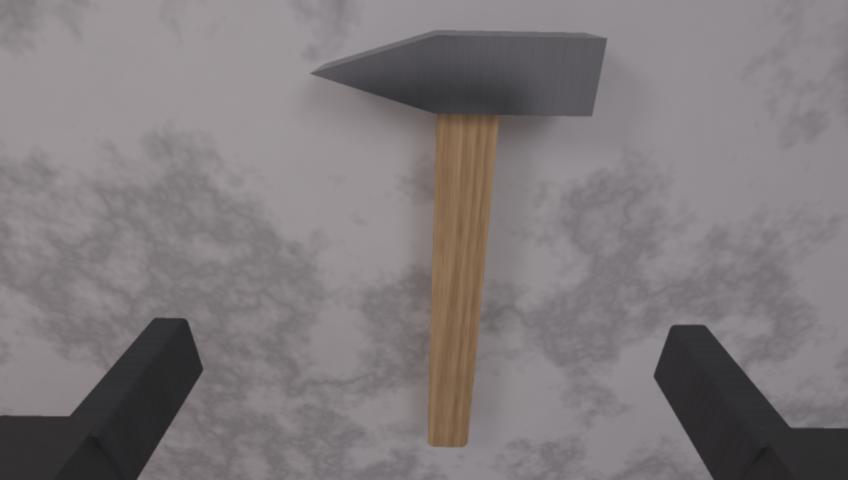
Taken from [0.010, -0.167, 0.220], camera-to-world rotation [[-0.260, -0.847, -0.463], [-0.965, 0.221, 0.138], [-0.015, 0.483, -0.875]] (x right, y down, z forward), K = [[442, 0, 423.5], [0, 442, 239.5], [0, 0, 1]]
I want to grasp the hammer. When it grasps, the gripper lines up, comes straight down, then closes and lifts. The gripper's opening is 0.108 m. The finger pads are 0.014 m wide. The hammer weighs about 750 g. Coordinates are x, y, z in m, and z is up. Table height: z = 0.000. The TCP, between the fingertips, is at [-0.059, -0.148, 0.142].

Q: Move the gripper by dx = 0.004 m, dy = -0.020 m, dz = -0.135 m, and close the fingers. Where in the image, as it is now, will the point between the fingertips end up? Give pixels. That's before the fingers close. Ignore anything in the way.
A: [466, 143]

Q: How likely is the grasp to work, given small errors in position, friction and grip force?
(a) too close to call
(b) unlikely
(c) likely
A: c
